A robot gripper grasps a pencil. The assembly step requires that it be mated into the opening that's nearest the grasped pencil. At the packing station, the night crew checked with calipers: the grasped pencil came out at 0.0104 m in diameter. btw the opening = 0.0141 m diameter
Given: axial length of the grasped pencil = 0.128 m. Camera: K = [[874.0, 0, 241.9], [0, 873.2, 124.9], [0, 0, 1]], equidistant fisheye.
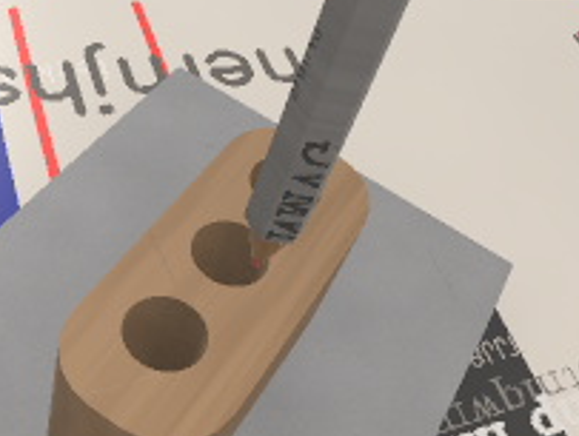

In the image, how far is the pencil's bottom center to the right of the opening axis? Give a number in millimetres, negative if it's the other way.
5
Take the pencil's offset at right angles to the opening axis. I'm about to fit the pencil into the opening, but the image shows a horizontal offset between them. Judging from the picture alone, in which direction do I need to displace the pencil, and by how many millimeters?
Left, 5 mm.
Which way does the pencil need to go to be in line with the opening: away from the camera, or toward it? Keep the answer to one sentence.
It needs to go away from the camera.
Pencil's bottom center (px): (255, 264)
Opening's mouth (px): (230, 253)
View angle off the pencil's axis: 38°
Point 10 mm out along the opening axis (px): (244, 217)
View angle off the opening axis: 38°
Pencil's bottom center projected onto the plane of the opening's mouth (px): (251, 274)
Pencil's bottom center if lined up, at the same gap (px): (234, 243)
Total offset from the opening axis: 5 mm
